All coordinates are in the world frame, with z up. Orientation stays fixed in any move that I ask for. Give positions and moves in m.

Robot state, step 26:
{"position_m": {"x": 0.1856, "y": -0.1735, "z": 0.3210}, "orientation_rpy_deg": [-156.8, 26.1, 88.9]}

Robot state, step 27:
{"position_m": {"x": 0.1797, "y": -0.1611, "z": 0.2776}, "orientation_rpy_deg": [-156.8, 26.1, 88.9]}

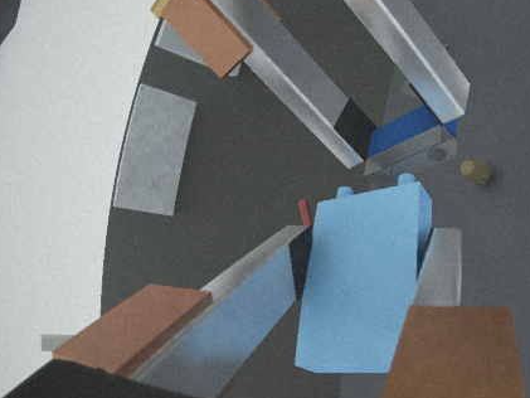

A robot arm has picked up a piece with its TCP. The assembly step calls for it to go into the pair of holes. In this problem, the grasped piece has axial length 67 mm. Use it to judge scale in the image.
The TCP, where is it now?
{"x": 0.1797, "y": -0.1611, "z": 0.2776}
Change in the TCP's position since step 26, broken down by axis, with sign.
{"x": -0.0059, "y": 0.0124, "z": -0.0434}
